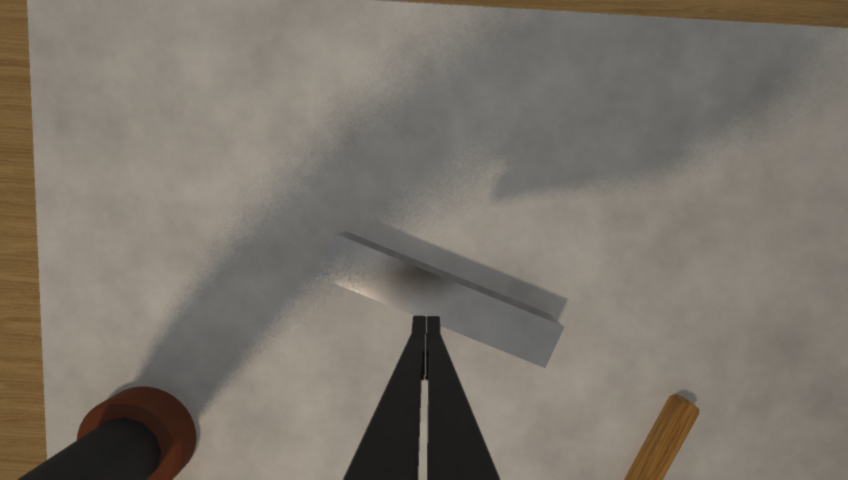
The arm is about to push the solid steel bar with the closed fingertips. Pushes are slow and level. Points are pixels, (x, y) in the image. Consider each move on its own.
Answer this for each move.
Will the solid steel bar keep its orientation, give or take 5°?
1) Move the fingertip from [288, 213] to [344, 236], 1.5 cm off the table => Yes.
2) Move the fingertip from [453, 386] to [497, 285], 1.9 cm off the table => No.
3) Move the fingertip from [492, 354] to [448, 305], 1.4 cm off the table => No.
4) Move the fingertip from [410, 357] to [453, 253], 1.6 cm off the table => No.
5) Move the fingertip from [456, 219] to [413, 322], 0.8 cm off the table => No.
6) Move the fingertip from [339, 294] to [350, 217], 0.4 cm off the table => No.
